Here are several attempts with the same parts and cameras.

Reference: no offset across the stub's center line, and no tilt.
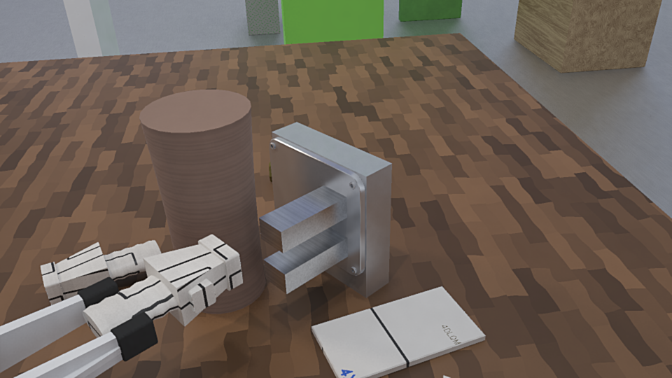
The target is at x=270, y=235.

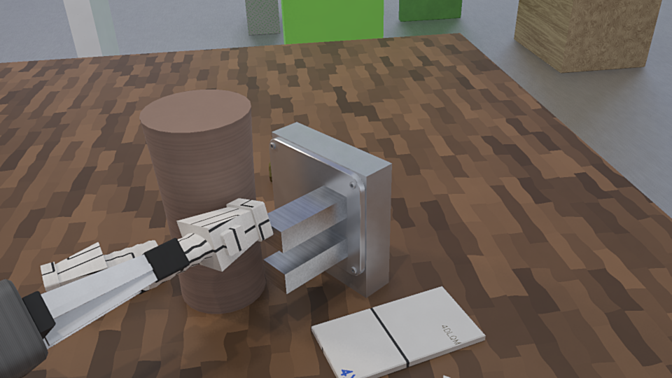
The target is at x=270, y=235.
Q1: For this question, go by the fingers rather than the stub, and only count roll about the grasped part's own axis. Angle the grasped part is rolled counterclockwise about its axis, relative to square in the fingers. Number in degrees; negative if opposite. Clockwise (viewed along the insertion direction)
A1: -25
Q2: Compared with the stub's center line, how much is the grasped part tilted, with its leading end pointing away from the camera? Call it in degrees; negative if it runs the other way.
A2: 2
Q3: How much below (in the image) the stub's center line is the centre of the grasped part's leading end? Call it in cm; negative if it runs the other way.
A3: -1.33

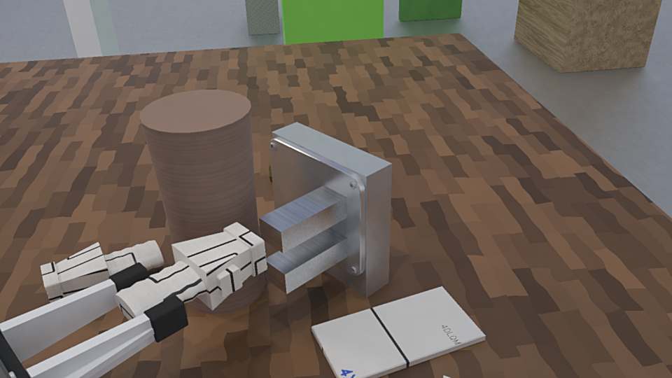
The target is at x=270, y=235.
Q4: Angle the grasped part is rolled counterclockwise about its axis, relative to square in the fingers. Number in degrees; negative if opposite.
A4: 0
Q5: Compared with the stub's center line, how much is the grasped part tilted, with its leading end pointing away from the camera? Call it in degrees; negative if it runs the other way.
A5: 0
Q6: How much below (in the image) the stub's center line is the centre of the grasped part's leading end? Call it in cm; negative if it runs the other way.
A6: 0.00

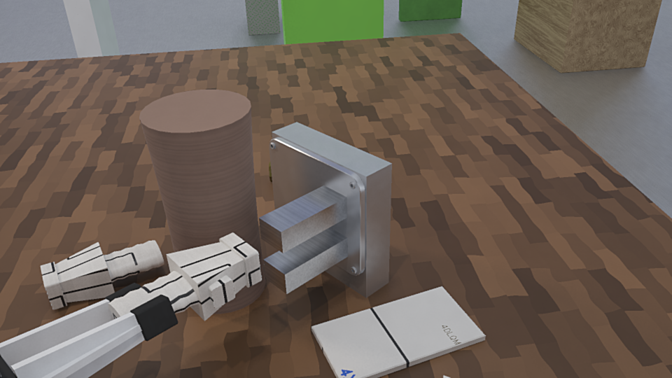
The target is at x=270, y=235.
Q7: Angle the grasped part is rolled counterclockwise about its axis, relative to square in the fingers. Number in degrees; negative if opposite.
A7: -20
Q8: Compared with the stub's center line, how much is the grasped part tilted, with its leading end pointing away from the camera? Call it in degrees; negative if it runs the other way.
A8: -2
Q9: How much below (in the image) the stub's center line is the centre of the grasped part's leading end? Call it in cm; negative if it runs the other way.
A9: 0.40

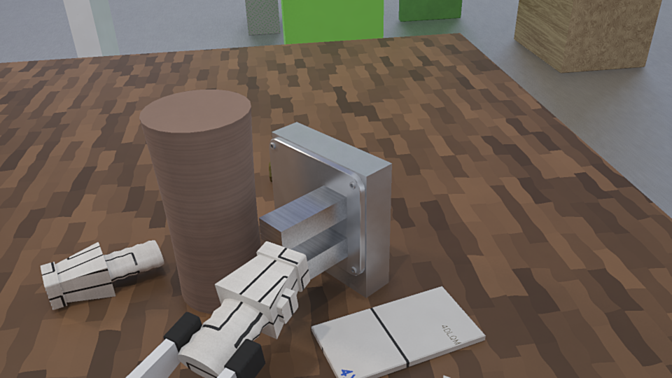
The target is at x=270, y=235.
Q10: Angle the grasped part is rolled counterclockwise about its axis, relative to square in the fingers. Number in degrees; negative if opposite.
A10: 1
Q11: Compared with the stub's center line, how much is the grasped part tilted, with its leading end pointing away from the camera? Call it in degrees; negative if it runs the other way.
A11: 7
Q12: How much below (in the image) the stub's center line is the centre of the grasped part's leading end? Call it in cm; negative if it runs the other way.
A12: 1.66

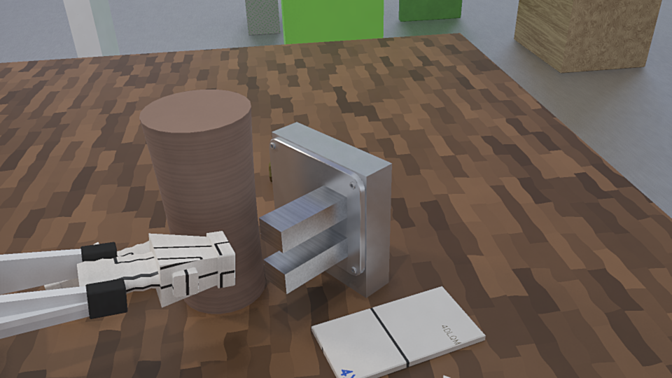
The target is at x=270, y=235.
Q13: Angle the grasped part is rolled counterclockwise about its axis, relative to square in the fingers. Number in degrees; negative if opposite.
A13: 0
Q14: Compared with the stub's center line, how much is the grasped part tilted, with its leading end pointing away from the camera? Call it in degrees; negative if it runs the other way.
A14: -9
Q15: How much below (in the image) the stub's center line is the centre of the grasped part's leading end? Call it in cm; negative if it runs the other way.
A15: 0.00

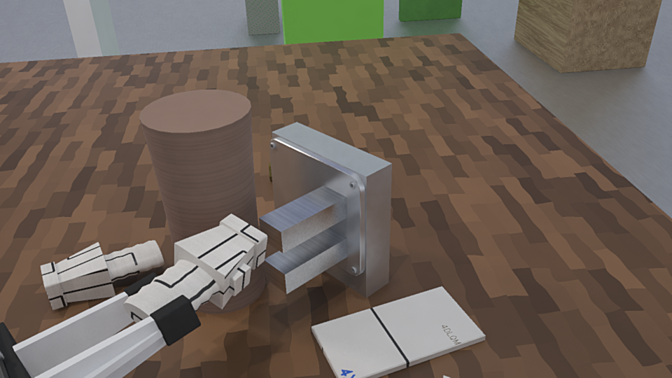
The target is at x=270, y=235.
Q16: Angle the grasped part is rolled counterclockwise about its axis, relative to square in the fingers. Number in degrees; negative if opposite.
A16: -29
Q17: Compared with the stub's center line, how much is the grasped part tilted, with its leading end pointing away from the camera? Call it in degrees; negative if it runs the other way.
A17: 11
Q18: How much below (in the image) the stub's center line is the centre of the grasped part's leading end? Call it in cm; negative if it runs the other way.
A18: -0.48

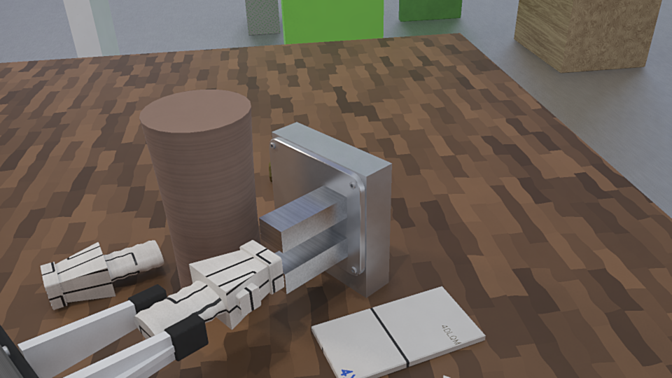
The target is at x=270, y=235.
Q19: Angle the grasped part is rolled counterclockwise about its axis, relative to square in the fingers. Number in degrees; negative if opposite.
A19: -4
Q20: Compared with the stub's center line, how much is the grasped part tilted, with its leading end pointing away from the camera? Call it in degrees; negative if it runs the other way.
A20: 1
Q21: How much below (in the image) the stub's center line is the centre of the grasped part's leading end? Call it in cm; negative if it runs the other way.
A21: 1.27
